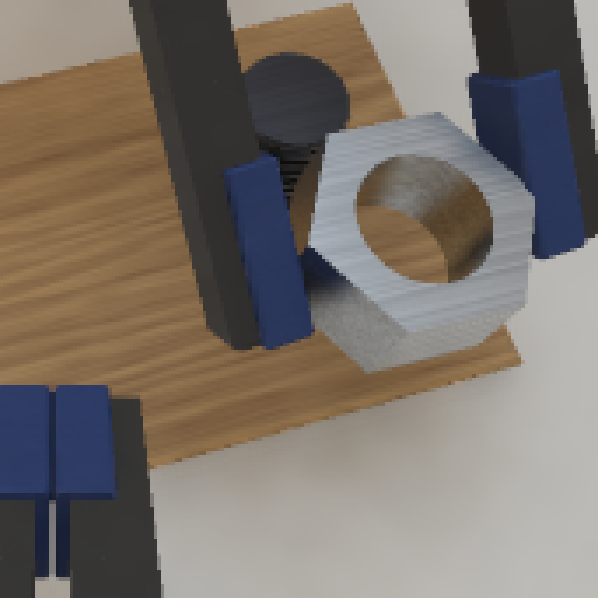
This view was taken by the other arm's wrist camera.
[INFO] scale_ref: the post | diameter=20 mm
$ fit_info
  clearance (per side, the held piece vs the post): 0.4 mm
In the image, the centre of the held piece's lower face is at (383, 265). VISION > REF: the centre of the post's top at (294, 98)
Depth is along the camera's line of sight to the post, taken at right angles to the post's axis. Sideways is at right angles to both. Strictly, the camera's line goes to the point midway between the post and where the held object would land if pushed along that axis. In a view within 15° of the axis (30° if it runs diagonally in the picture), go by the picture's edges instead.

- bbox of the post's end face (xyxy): [240, 53, 347, 144]
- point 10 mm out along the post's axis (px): (306, 64)
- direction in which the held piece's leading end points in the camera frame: [-0.14, 0.40, 0.91]
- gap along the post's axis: 4.7 mm
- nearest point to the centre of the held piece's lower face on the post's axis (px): (299, 82)
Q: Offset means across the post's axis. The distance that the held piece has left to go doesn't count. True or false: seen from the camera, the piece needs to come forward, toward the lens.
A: False
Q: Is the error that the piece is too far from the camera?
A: No
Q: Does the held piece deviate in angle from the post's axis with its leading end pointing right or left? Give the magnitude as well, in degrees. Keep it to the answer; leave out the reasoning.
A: 6° left
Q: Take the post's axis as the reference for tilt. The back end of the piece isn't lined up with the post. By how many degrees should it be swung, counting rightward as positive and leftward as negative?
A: -6°
